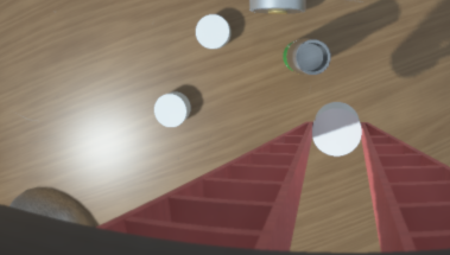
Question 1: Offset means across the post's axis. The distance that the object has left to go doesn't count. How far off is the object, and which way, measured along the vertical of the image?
29.5 mm toward the bottom

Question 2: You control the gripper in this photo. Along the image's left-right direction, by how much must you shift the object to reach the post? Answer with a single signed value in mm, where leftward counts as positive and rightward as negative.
+9.9 mm

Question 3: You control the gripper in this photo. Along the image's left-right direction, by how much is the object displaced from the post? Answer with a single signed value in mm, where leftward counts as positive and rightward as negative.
-9.9 mm

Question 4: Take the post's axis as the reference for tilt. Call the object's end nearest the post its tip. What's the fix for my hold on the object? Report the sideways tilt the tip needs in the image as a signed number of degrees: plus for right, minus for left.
-11°

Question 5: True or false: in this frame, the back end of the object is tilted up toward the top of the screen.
False

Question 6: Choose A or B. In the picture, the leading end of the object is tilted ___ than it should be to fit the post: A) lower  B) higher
B

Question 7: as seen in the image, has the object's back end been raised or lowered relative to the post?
it's been lowered.
